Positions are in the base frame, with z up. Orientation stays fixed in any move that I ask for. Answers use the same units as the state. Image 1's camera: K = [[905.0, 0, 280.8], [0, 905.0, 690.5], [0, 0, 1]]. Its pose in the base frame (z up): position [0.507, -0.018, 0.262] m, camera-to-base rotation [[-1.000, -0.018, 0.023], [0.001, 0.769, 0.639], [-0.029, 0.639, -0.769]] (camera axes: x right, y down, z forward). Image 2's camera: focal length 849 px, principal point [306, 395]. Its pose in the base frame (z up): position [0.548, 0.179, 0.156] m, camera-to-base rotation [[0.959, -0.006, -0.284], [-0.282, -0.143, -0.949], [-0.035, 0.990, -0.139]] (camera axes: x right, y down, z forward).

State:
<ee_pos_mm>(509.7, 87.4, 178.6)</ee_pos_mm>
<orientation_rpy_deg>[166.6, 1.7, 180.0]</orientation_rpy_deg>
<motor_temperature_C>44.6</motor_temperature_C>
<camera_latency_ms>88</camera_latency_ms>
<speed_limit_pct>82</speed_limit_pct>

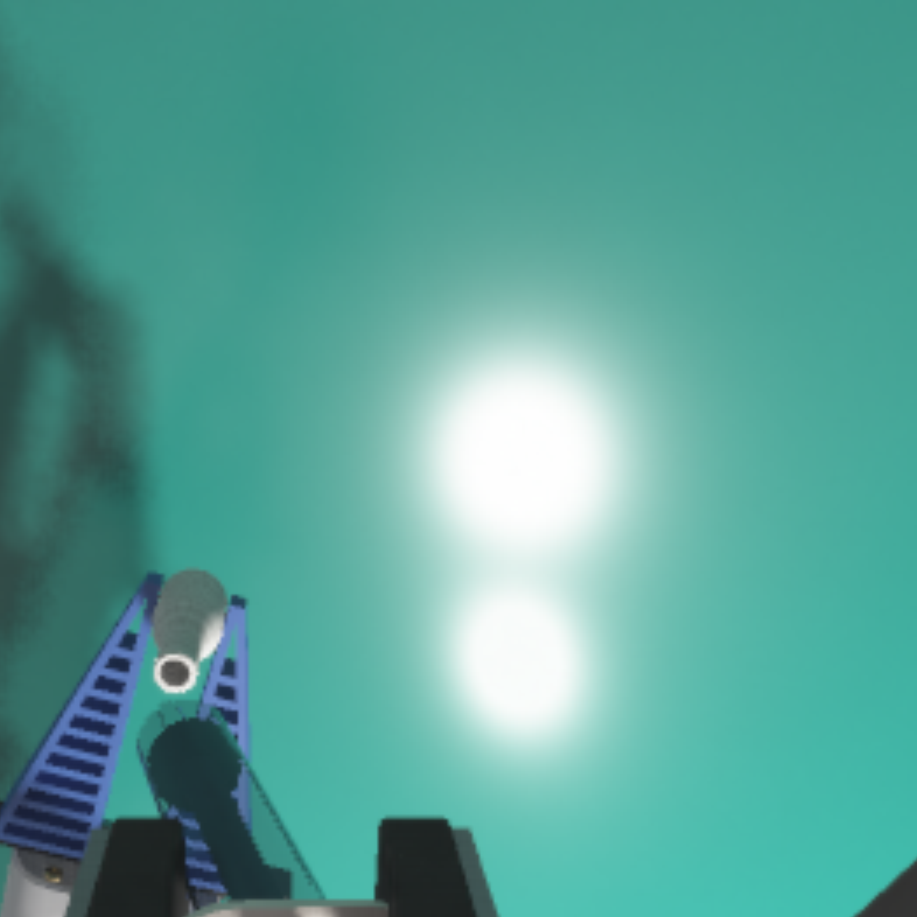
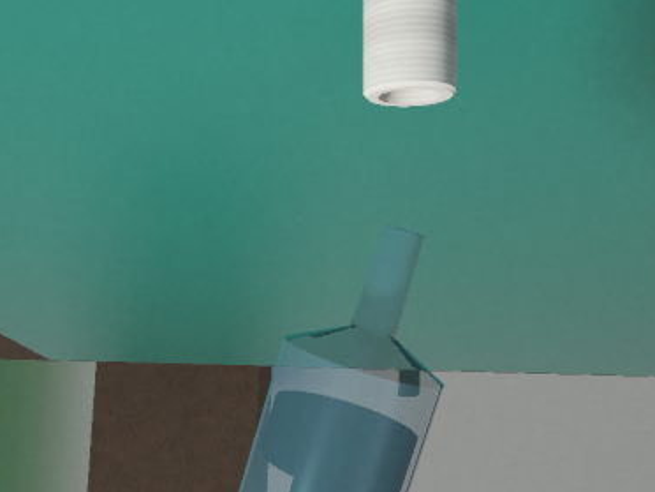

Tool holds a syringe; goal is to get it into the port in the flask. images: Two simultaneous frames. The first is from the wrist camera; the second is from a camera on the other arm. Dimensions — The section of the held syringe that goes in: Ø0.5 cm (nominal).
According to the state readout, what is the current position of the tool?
(509.7, 87.4, 178.6)
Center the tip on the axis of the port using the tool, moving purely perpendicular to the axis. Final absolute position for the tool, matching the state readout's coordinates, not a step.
(509.8, 85.5, 178.1)
